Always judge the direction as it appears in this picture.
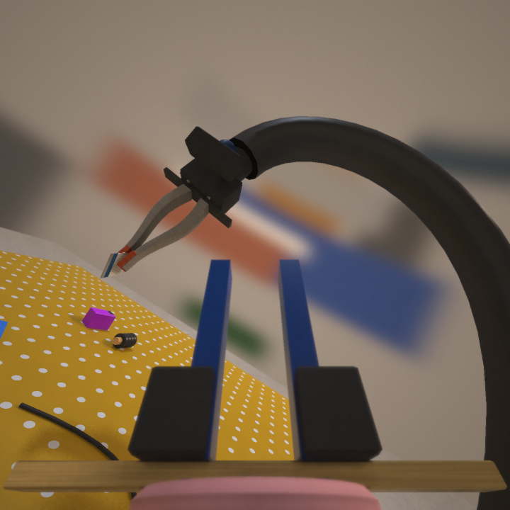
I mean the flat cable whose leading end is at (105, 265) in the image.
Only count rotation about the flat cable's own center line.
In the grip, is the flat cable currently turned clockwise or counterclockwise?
Counterclockwise
